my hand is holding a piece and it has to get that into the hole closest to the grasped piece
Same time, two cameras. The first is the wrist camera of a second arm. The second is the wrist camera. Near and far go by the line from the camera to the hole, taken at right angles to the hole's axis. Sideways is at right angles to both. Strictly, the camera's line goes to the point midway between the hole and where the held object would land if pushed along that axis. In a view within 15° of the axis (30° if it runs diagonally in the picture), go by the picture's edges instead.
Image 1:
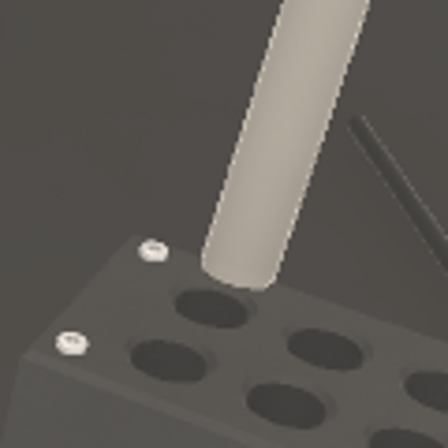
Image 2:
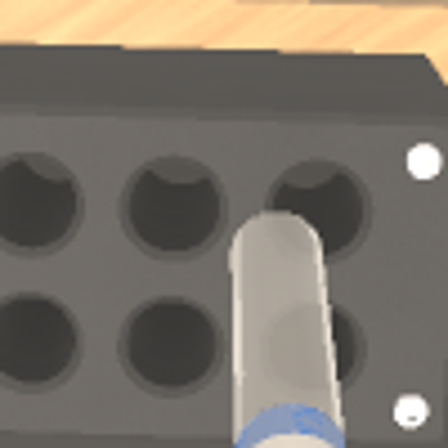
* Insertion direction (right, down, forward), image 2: [-0.05, -0.19, 0.98]
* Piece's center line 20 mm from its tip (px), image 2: (281, 331)
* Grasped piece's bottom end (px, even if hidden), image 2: (276, 248)
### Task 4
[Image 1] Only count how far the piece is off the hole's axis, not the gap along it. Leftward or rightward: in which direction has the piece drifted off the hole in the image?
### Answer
Rightward
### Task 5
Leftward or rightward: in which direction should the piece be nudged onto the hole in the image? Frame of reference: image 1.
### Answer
Leftward
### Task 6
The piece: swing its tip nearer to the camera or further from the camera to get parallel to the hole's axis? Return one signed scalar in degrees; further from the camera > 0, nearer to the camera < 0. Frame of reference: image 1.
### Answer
11
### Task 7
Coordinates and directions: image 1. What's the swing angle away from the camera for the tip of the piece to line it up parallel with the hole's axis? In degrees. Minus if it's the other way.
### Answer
11
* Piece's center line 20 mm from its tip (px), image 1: (280, 139)
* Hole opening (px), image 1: (170, 355)
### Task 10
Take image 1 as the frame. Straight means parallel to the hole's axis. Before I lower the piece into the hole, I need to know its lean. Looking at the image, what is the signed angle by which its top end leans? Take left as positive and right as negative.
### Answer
-2°
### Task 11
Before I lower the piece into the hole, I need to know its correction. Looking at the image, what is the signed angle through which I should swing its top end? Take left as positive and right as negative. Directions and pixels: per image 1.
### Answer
2°
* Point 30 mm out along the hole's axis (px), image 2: (330, 277)
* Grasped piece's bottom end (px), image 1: (235, 275)
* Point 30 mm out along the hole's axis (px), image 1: (221, 176)
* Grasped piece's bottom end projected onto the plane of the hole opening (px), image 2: (273, 216)
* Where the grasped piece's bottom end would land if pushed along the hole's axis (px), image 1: (208, 367)
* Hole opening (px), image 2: (318, 213)
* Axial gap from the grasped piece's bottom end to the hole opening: 16 mm
